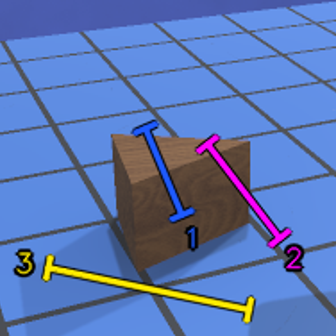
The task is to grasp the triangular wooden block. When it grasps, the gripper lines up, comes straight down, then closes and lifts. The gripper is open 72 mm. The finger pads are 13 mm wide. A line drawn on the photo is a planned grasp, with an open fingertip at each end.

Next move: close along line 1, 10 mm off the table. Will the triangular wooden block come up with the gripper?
No.
